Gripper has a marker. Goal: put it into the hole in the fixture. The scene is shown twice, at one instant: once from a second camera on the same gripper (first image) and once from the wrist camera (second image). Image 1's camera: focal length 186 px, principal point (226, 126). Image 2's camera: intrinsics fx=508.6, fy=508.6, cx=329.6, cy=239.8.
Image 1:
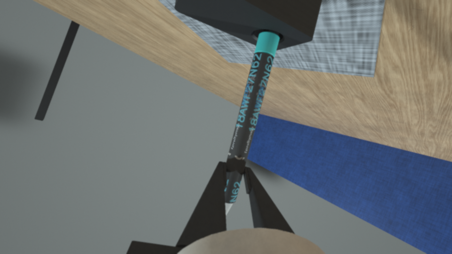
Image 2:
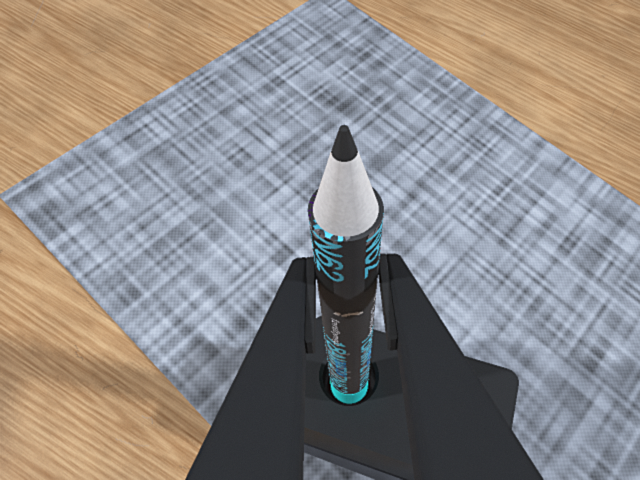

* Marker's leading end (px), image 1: (269, 35)
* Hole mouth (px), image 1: (267, 37)
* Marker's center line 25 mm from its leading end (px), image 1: (260, 69)
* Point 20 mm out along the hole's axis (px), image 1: (261, 64)
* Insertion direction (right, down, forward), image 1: [0.21, -0.97, -0.09]
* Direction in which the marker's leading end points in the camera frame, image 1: [0.24, -0.97, -0.09]
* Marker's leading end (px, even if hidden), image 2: (349, 385)
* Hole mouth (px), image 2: (348, 375)
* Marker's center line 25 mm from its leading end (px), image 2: (348, 366)
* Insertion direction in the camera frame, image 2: [0.08, 0.51, 0.86]
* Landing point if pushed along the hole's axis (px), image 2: (349, 385)
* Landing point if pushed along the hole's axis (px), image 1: (269, 35)
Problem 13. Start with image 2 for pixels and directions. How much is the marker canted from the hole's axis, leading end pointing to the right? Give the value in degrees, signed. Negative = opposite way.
-2.3
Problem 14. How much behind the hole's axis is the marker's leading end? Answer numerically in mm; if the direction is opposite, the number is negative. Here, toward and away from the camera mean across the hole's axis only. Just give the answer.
-4.3
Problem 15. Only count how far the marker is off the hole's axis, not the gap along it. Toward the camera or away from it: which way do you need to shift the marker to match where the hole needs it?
Away
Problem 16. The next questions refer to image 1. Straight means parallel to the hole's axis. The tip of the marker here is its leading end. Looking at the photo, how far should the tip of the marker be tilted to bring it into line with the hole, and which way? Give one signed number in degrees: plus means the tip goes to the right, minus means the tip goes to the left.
-2.3°
